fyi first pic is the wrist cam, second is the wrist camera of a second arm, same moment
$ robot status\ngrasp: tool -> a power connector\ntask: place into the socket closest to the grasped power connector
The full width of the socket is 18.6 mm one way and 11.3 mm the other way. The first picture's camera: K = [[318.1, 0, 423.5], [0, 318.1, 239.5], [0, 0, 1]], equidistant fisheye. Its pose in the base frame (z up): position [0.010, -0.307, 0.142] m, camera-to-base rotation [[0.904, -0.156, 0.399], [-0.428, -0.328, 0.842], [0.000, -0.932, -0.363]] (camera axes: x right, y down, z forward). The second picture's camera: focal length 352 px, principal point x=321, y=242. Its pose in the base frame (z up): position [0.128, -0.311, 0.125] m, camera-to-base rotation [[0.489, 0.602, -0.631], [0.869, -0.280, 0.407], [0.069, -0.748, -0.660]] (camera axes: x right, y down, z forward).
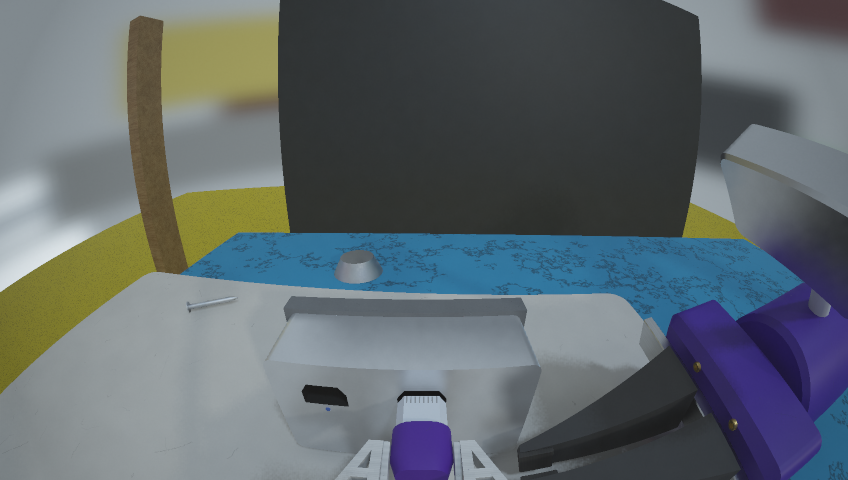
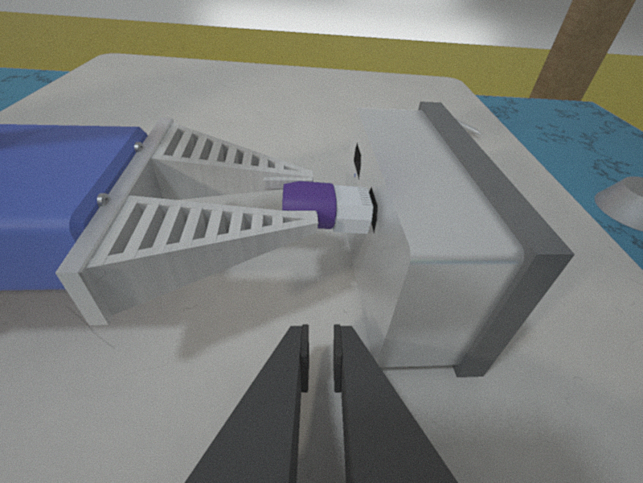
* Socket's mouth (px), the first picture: x=421, y=400
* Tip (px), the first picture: x=421, y=405
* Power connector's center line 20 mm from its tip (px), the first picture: x=421, y=447
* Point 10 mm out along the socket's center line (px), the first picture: x=421, y=421
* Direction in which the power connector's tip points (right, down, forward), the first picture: [0.00, -0.31, 0.95]
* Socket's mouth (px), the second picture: x=372, y=207
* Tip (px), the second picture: x=367, y=208
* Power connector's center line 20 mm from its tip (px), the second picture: x=315, y=204
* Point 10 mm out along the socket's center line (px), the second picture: x=346, y=207
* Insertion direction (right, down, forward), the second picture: [1.00, 0.00, 0.10]
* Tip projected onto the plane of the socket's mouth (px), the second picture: x=372, y=208
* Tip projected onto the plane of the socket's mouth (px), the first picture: x=421, y=401
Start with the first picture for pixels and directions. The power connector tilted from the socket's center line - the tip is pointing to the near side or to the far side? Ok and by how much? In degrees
3.5 degrees to the far side
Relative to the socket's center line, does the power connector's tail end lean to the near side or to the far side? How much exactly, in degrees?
3.5 degrees to the near side
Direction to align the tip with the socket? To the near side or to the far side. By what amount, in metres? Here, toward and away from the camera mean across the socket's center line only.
0.0003 m to the near side
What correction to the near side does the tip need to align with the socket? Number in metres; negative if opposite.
+0.0003
